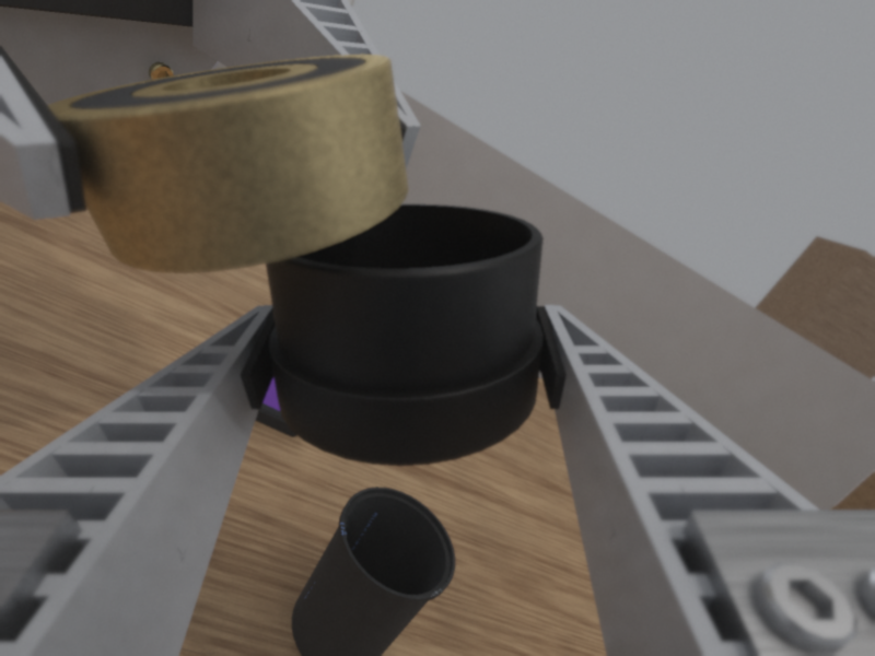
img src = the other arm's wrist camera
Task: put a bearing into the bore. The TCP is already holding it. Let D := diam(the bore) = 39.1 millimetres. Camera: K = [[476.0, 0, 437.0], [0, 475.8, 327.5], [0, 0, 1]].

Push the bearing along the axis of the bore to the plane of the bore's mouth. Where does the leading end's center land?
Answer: (273, 243)
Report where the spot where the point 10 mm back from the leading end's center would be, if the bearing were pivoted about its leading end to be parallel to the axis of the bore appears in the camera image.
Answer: (255, 124)
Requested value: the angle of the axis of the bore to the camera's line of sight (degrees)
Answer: 76
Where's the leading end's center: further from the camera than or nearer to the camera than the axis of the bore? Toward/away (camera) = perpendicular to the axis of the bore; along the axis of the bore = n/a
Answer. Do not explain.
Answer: nearer
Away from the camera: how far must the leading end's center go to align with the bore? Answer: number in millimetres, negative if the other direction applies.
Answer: 4.6
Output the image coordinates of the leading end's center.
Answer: (267, 204)
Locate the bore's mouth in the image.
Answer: (405, 229)
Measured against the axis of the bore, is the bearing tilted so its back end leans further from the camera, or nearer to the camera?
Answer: nearer
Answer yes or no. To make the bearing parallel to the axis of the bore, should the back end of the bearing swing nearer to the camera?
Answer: no
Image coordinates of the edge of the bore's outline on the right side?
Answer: (523, 223)
